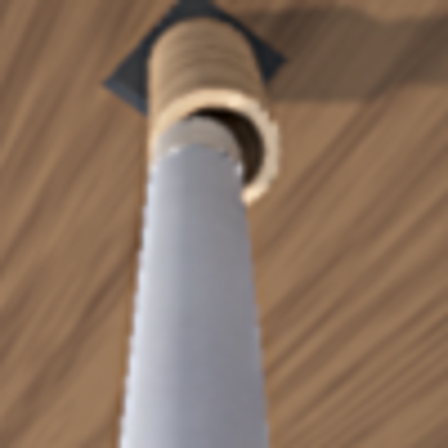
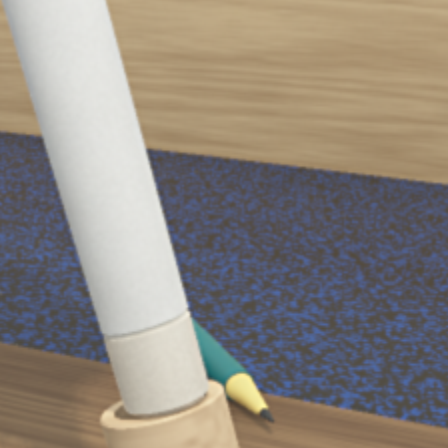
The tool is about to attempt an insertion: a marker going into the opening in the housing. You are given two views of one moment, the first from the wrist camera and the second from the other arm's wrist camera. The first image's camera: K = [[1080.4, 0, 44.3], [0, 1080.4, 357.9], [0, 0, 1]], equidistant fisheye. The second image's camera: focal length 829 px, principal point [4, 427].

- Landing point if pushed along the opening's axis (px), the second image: [168, 404]
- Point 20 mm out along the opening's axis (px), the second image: [127, 287]
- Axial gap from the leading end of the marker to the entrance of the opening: 0.4 mm
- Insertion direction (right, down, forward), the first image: [0.09, -0.52, 0.85]
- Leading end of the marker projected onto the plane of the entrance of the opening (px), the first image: [195, 156]
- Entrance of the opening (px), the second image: [159, 401]

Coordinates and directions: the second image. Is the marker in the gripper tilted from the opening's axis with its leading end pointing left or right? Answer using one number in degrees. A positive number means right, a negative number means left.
0

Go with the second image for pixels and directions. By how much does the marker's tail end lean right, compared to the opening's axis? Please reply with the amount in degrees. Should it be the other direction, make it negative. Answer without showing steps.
0
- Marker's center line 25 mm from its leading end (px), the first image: [196, 219]
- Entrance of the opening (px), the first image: [215, 152]

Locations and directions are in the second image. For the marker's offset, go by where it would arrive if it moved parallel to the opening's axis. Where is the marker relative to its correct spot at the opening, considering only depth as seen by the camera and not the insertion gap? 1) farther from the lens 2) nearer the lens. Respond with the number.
2

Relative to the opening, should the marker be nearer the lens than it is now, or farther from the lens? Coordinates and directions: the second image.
Farther
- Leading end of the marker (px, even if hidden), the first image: [195, 157]
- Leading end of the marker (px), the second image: [167, 402]
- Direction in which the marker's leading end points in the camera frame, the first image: [0.12, -0.51, 0.85]

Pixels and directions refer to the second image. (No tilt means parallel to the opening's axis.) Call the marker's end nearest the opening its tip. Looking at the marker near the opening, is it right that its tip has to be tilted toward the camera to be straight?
Yes
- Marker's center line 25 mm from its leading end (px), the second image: [125, 254]

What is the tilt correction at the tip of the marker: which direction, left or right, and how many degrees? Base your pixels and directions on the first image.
Left, 2°
